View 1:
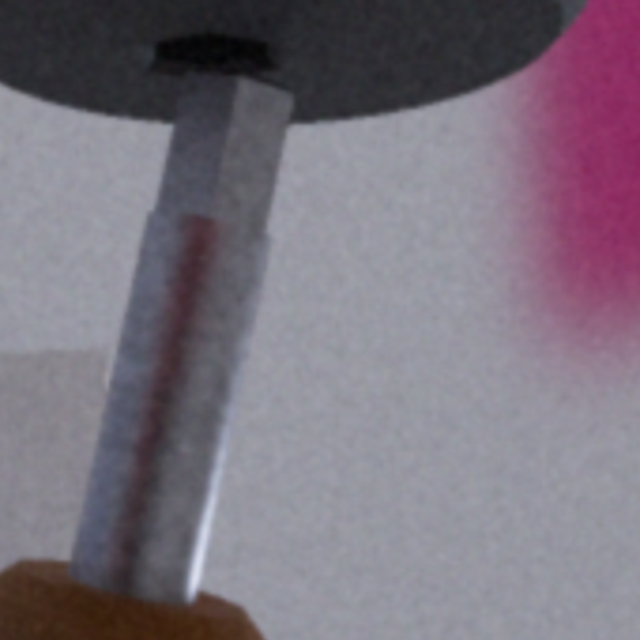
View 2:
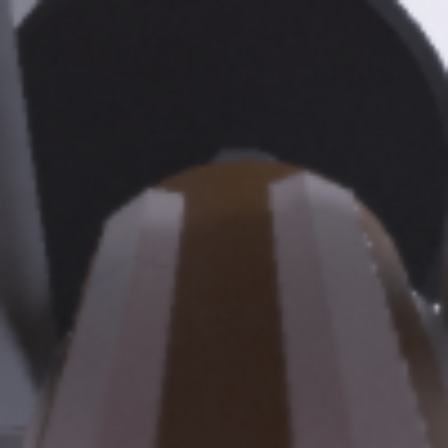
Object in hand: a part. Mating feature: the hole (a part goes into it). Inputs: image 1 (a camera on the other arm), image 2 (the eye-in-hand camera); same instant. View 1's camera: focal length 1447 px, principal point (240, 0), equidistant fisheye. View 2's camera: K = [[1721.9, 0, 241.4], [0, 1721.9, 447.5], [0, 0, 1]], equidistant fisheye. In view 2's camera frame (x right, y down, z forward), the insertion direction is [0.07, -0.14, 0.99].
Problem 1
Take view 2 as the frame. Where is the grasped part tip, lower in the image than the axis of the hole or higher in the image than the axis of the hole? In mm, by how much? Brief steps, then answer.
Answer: Tip at (243, 192), hole at (244, 216)
Gap along the axis ≈ 1.8 mm
Pushed straight in, it lands at (244, 192)
Its miss has a component of 24.0 px up in the image
Scale that way ≈ 11.6 px/mm
Offset = 24.0 / 11.6 = 2.1 mm
=> Higher, 2.1 mm
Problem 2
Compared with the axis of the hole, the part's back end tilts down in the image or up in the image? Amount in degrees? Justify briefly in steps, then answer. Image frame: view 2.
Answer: Tip at (243, 192)
50 mm back along its center line: (248, 385)
If it were straight, that would be at (180, 189)
The difference has a component of 197.7 px down in the image
At about 17.63 px/mm, that's 197.7 / 17.63 = 11.2 mm
Its back end leans asin(11.2 / 50) = 13° that way, so its tip points up in the image
=> Down, 13°
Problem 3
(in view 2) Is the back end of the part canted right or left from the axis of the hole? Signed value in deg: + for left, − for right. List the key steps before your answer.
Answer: Tip at (243, 192)
50 mm back along its center line: (248, 385)
If it were straight, that would be at (180, 189)
The difference has a component of 65.4 px right
At about 17.61 px/mm, that's 65.4 / 17.61 = 3.7 mm
Its back end leans asin(3.7 / 50) = 4° that way, so its tip points left
=> -4
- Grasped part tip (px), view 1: (241, 82)
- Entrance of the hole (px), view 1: (210, 58)
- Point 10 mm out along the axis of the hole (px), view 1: (212, 201)
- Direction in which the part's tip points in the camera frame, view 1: [0.21, -0.94, 0.27]
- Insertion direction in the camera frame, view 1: [-0.02, -0.94, 0.35]
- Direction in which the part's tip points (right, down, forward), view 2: [0.00, -0.36, 0.93]
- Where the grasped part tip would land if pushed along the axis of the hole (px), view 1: (240, 57)
